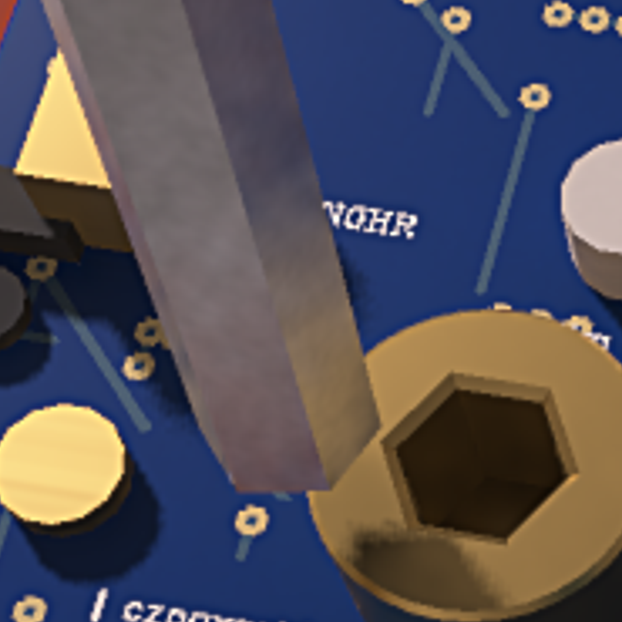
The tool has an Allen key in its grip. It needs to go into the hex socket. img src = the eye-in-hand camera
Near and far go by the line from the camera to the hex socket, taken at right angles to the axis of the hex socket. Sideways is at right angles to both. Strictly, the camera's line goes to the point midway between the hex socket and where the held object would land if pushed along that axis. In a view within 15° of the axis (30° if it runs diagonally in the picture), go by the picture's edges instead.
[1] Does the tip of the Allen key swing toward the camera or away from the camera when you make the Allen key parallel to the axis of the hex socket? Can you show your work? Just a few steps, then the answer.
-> Tip at (293, 434)
20 mm back along its center line: (204, 153)
If it were straight, that would be at (184, 214)
The difference has a component of 54.8 px away from the camera
At about 19.42 px/mm, that's 54.8 / 19.42 = 2.8 mm
Its rear end leans asin(2.8 / 20) = 8° that way, so its tip points toward the camera
Final answer: Away

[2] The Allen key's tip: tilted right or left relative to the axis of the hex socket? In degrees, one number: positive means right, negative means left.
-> -5

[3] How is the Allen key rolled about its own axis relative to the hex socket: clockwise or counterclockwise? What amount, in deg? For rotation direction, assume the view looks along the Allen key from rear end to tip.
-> 12 degrees counterclockwise

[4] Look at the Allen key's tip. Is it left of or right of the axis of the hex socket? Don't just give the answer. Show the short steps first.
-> Tip at (293, 434), hex socket at (479, 457)
Gap along the axis ≈ 4.3 mm
Pushed straight in, it lands at (312, 473)
Its miss has a component of 160.5 px left
Scale that way ≈ 19.14 px/mm
Offset = 160.5 / 19.14 = 8.4 mm
Final answer: Left
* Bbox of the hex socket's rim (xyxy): [395, 384, 563, 532]
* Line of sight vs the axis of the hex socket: 29 degrees
